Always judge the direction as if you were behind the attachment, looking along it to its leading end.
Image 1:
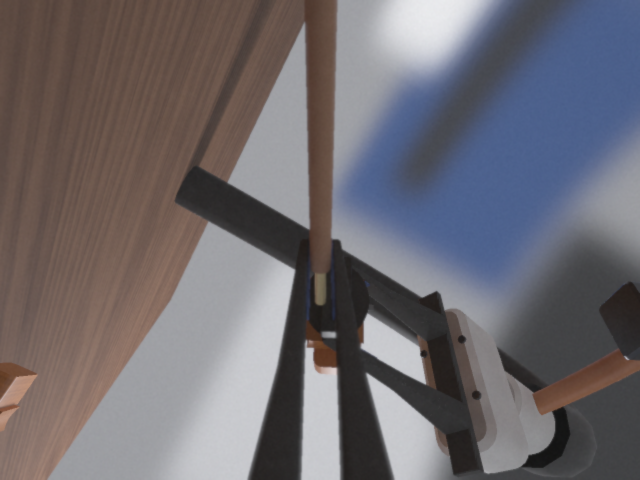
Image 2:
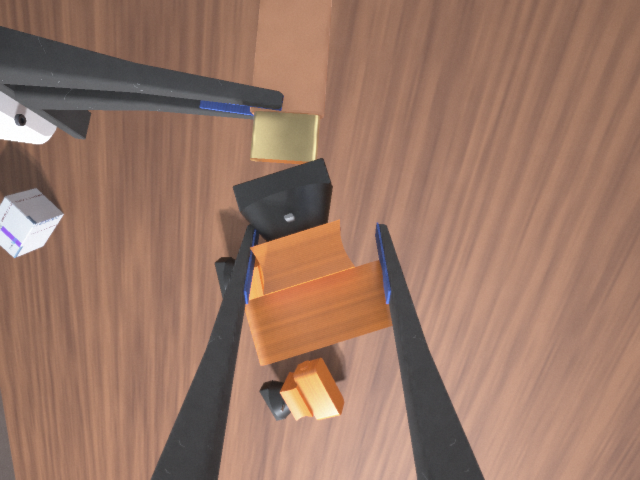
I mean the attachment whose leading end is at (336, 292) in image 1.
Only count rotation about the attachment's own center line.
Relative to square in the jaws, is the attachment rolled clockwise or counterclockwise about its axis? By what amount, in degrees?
counterclockwise, 4°
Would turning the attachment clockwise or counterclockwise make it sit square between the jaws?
clockwise
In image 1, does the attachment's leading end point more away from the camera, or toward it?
toward
